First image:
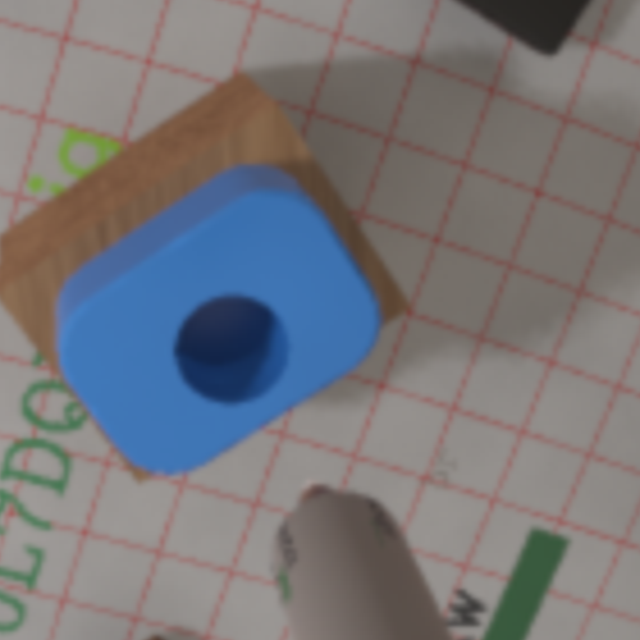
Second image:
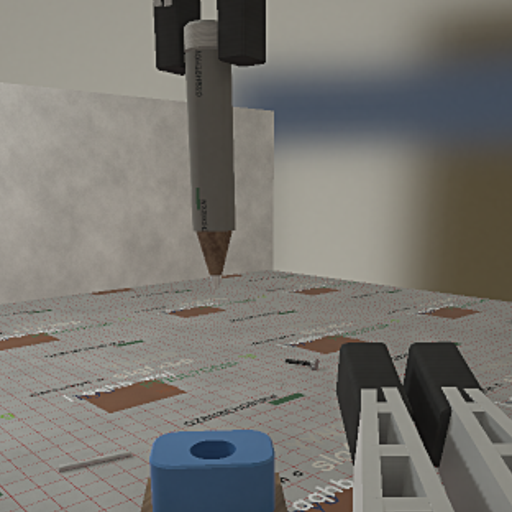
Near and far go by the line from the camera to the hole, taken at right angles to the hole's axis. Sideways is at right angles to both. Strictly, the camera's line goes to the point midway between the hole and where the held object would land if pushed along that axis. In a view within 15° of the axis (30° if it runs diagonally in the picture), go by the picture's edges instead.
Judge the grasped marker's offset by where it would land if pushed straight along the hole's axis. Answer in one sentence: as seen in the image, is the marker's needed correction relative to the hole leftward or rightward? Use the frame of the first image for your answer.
Its needed correction is leftward.
